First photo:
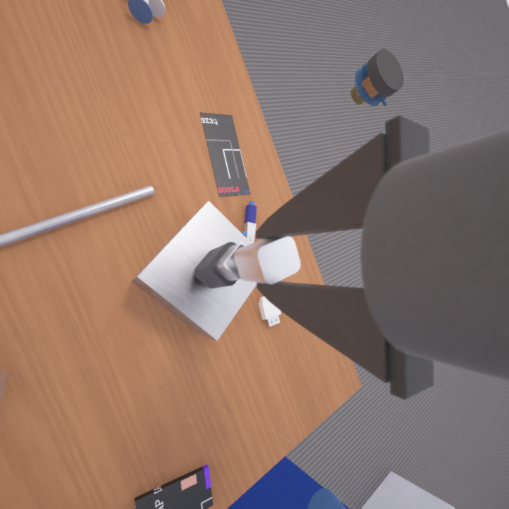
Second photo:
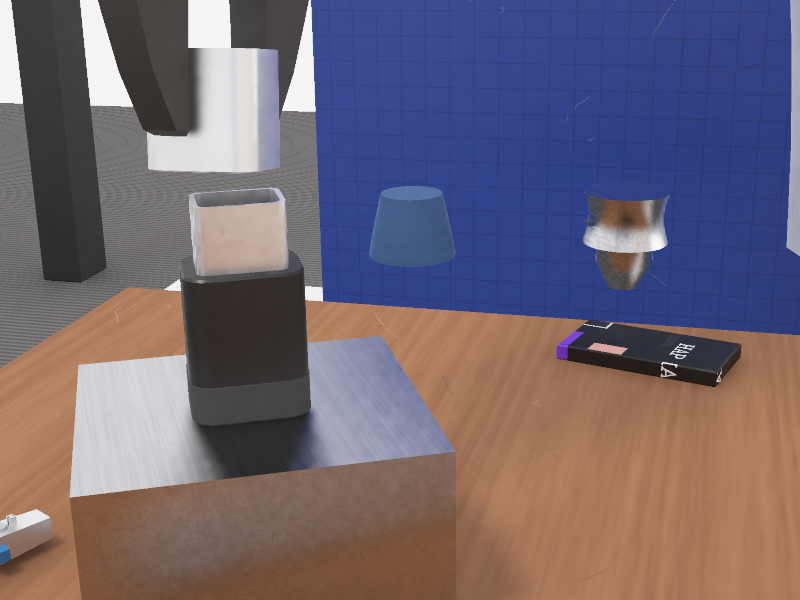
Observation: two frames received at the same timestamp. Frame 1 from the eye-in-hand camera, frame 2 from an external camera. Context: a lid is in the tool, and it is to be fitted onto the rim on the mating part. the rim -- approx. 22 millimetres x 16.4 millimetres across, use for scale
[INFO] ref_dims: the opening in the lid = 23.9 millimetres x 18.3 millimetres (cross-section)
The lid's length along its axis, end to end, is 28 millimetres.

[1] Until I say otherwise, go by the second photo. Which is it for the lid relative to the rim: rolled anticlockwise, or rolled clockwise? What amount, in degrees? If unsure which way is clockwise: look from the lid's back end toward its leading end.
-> 28° clockwise
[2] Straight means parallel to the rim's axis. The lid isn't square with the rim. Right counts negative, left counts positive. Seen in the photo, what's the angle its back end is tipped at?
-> -3°
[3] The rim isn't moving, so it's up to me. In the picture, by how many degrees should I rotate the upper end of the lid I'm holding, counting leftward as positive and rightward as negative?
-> 3°
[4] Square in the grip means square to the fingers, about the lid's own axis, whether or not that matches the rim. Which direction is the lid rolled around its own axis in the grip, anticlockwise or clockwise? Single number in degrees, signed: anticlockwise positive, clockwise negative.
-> 19
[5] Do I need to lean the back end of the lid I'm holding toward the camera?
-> Yes.
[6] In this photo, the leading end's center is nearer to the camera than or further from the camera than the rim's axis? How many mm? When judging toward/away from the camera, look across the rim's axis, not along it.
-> 5 mm further
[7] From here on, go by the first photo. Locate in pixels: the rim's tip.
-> (240, 260)
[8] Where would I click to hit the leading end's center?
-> (254, 260)
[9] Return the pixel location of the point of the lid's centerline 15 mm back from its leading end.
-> (267, 260)
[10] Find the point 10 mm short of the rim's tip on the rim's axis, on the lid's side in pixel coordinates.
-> (247, 258)
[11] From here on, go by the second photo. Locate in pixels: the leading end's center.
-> (214, 168)
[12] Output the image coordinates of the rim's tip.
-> (236, 197)
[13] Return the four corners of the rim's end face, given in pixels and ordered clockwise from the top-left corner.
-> (187, 193), (277, 187), (287, 202), (192, 209)
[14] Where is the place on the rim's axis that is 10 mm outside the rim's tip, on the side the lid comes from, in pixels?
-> (233, 156)
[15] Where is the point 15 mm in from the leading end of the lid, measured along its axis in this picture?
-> (213, 105)
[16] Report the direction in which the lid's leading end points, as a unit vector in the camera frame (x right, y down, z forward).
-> [-0.01, 0.98, 0.19]
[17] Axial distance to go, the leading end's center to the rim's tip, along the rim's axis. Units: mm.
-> 6 mm
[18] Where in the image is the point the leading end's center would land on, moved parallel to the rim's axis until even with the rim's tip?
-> (216, 193)
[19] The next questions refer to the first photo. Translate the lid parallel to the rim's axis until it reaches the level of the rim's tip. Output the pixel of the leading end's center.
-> (250, 261)
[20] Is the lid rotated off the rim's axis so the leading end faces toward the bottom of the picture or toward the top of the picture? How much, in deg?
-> 8° up
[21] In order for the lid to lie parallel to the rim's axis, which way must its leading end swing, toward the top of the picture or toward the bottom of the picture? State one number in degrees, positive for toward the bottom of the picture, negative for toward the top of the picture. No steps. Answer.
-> 8
